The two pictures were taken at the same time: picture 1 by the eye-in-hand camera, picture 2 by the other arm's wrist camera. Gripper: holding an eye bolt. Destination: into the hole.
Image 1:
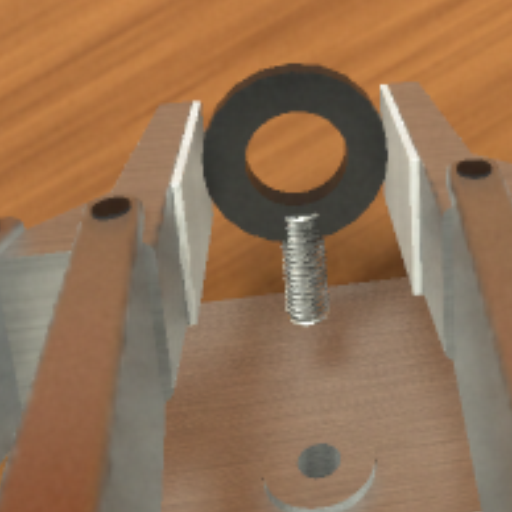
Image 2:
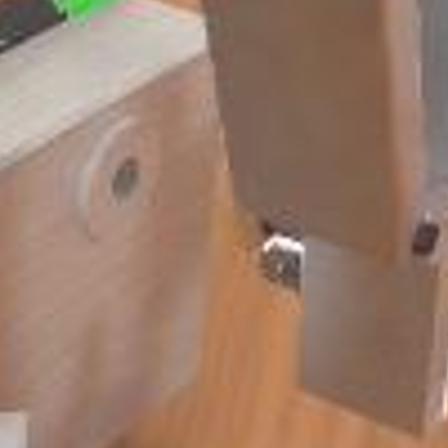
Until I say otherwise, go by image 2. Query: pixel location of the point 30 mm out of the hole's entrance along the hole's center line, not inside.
(274, 242)
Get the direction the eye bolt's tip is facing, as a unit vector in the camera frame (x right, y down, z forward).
[-0.80, -0.37, 0.47]
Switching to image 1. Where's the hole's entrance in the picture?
(319, 460)
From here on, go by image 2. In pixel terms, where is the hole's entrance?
(125, 180)
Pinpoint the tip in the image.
(269, 256)
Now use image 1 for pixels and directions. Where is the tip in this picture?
(308, 312)
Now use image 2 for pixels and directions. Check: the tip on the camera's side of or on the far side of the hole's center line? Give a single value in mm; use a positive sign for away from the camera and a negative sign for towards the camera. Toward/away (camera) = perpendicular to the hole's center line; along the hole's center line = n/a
+1.8
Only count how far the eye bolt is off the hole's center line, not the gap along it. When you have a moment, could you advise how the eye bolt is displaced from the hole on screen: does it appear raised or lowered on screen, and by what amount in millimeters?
Lowered, 2.4 mm
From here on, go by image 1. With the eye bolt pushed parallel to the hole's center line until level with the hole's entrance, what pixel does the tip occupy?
(318, 448)
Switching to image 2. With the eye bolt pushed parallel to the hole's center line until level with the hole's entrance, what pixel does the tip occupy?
(125, 195)
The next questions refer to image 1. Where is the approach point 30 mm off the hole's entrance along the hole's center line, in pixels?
(309, 319)
